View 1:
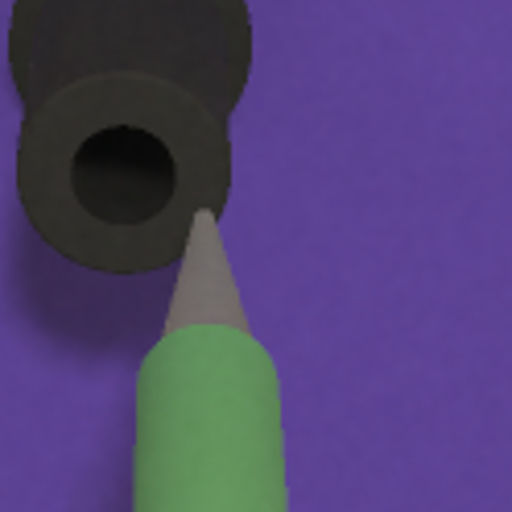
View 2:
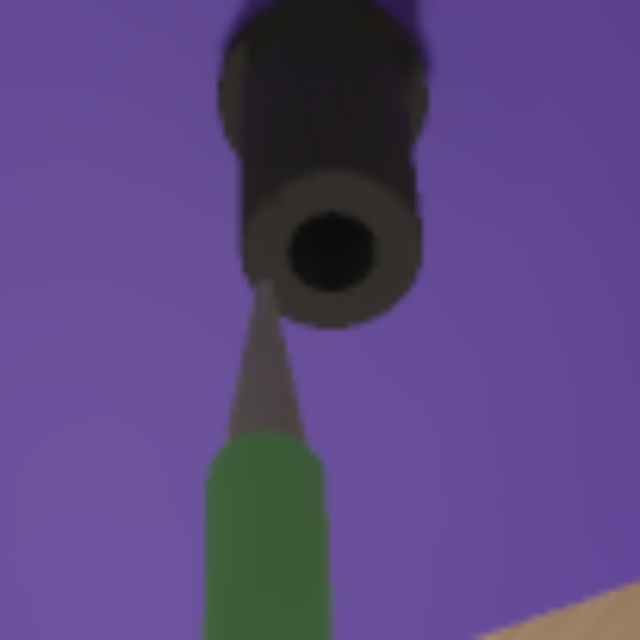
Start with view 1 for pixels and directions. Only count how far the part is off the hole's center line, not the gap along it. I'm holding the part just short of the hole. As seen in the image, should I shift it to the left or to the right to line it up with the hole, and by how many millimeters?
To the left, 6 mm
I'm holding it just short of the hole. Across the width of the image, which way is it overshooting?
To the right.
